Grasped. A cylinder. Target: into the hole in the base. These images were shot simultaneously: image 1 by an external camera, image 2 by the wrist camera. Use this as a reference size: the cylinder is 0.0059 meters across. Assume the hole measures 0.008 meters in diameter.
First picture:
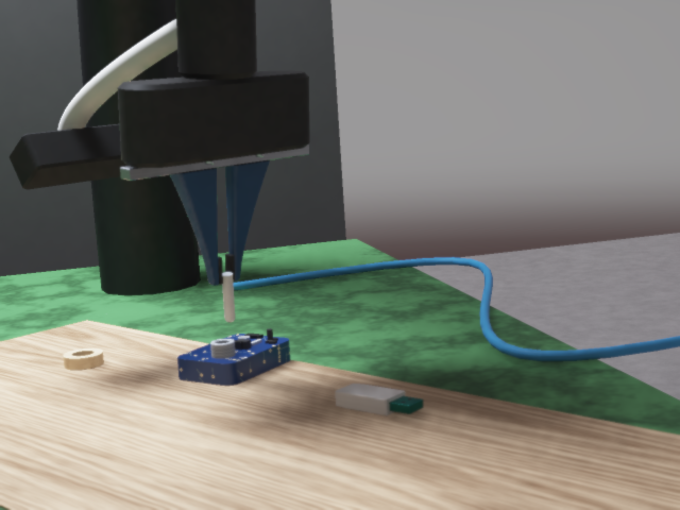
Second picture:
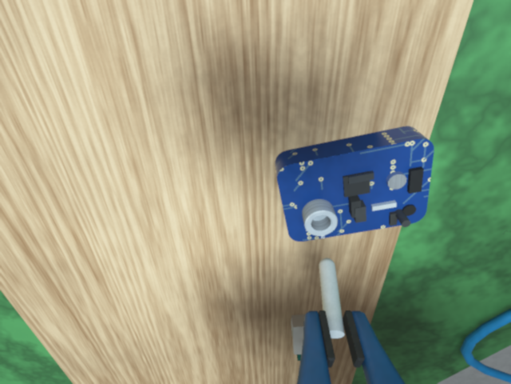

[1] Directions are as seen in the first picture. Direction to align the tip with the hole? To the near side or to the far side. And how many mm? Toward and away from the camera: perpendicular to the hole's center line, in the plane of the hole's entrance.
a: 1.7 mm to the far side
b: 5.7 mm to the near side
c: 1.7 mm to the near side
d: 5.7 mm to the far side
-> d
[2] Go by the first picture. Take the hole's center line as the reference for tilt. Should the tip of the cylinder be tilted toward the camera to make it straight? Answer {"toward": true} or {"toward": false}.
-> {"toward": true}
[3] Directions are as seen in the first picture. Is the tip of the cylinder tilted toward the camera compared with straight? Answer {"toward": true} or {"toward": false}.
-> {"toward": false}
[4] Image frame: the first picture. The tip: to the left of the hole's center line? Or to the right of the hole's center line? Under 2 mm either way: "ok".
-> Right
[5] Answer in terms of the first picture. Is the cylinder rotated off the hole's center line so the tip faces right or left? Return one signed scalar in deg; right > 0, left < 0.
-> -1
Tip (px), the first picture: [230, 322]
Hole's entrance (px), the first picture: [222, 341]
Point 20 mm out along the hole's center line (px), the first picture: [219, 306]
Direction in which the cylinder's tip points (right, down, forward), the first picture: [0.03, 0.94, 0.33]
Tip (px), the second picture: [326, 259]
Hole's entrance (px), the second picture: [321, 224]
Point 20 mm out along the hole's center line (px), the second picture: [332, 261]
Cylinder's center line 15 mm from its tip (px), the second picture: [330, 295]
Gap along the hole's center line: 11.9 mm
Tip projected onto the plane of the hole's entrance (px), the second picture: [320, 238]
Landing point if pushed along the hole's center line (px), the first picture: [231, 343]
